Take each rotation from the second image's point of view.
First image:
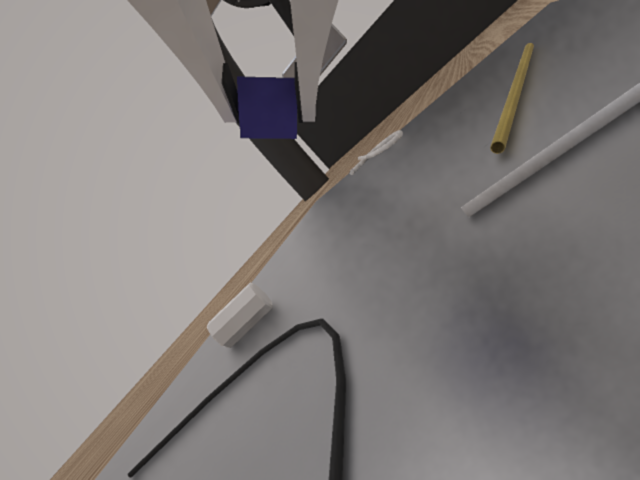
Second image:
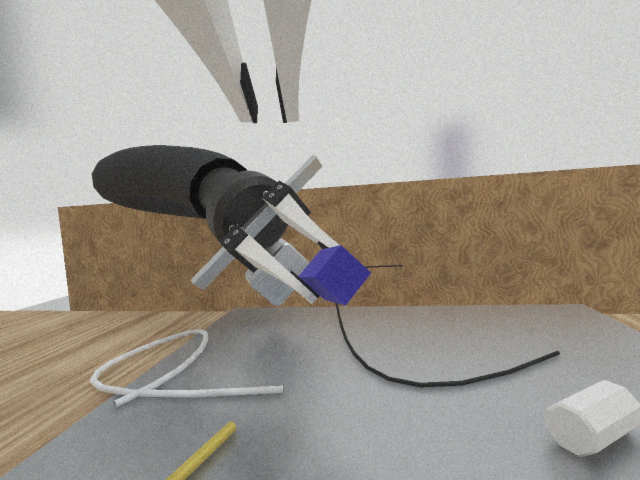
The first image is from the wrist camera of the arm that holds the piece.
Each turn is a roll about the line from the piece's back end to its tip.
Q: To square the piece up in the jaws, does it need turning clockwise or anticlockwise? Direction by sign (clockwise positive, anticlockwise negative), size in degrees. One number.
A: 2
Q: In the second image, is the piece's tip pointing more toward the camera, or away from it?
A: Toward
